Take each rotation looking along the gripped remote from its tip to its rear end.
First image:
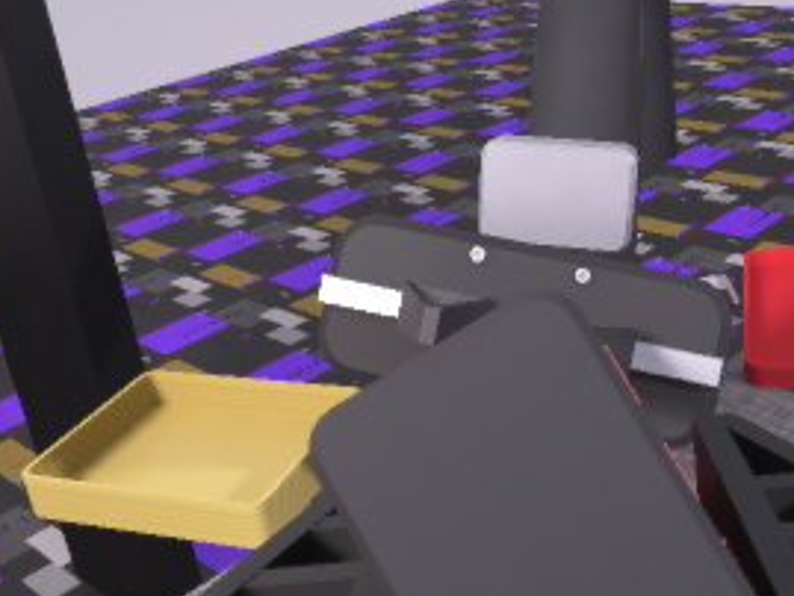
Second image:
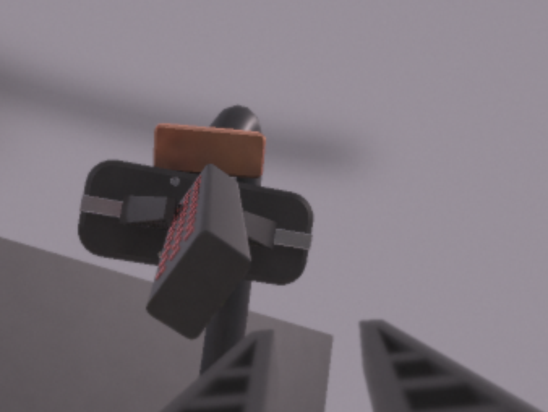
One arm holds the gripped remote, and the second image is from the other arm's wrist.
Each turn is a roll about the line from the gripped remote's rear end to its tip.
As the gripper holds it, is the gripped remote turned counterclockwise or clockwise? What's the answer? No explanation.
clockwise

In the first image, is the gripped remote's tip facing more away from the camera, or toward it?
away
